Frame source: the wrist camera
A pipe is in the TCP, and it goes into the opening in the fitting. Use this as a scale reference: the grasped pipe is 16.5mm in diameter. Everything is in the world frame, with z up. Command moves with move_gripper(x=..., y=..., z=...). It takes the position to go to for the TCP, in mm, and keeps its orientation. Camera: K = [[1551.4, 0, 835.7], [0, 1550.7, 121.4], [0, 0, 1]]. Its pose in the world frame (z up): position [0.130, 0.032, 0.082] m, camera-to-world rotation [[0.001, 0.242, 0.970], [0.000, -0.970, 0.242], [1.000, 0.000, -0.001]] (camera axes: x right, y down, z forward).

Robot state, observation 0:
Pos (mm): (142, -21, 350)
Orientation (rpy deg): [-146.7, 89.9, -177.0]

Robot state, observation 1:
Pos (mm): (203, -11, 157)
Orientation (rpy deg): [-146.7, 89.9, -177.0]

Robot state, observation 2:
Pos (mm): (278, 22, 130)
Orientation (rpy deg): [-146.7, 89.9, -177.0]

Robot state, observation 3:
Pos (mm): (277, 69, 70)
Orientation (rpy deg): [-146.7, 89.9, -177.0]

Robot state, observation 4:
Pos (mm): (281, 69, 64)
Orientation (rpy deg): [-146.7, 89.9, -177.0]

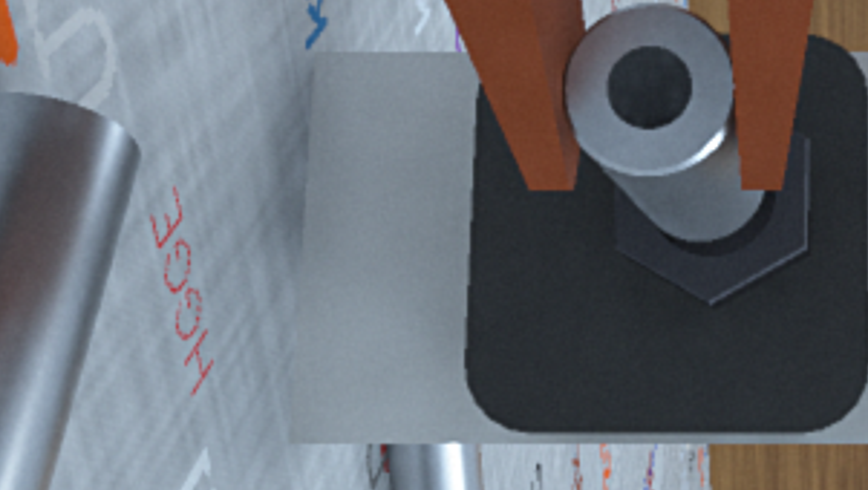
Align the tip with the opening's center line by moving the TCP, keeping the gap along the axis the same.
move_gripper(x=281, y=69, z=64)
